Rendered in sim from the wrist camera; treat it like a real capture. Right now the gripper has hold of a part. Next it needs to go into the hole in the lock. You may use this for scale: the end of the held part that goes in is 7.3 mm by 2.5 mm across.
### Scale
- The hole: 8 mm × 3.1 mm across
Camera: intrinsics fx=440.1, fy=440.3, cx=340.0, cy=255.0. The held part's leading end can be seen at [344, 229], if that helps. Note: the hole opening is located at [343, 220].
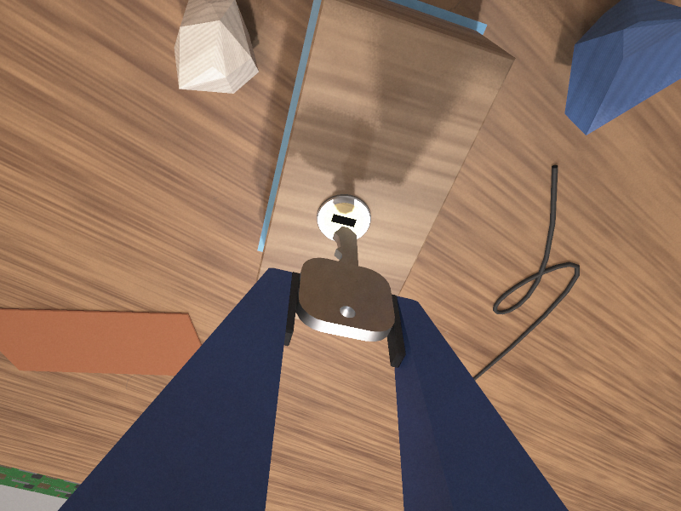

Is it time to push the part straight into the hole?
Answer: Yes. It's lined up and straight, so push it straight in.

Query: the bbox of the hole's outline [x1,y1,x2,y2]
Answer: [330, 213, 356, 227]

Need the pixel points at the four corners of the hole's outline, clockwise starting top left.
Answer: [333, 213], [356, 219], [353, 227], [330, 221]

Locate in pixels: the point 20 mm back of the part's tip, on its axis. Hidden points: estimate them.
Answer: [344, 267]

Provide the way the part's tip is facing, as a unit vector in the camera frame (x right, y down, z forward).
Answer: [0.00, -0.58, 0.81]

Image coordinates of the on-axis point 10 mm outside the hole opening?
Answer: [344, 237]

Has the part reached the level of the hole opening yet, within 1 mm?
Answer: no

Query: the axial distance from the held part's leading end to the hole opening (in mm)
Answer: 6.1

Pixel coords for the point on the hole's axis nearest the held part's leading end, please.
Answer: [344, 230]

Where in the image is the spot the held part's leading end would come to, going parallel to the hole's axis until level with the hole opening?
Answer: [344, 219]
